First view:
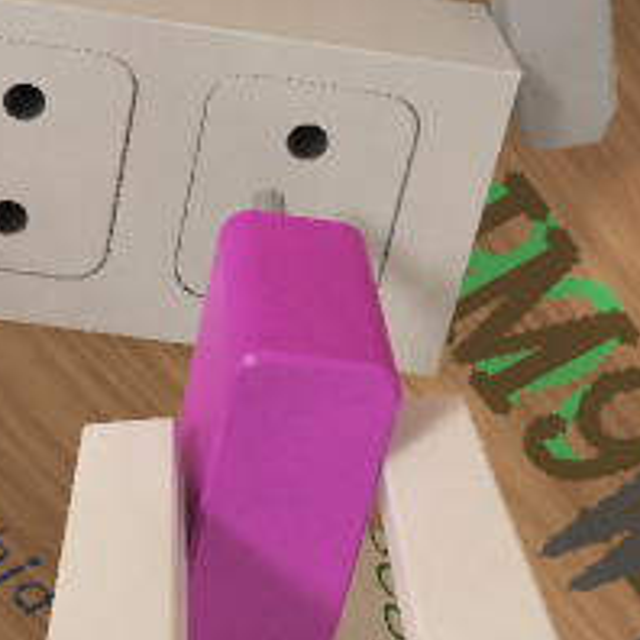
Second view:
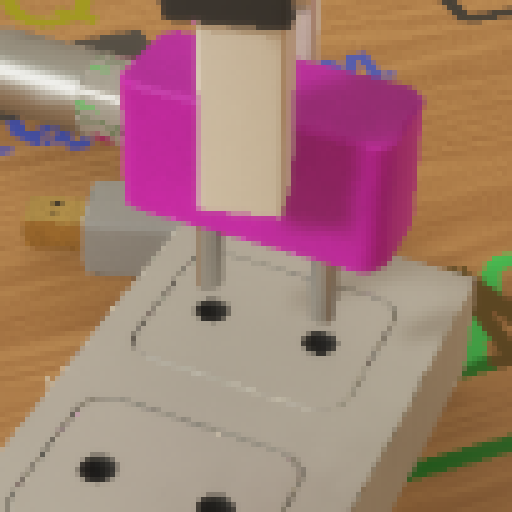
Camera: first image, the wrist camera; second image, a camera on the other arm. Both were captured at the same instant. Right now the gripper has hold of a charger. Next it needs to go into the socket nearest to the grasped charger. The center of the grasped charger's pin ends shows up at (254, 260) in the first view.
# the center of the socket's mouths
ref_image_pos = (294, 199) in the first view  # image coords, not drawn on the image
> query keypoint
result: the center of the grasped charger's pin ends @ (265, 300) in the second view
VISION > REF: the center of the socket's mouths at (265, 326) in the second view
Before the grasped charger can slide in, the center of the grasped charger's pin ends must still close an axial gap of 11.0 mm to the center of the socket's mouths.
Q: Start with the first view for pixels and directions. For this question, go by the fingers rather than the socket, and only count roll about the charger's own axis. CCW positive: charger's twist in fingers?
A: -15.1°
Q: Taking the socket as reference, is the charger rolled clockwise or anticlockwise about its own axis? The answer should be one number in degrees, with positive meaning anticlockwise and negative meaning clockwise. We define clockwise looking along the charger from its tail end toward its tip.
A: 0.0
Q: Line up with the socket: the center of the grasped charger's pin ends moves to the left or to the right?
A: right
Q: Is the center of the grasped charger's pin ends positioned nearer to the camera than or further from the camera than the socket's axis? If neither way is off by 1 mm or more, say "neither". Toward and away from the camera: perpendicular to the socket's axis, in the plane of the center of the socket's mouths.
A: neither
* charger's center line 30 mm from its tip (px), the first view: (273, 450)
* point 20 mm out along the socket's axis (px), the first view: (310, 300)
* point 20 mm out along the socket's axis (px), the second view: (268, 228)
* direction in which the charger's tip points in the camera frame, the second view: [-0.01, 0.75, 0.66]
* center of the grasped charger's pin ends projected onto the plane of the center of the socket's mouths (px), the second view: (263, 353)
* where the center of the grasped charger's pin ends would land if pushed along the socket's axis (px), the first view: (249, 207)
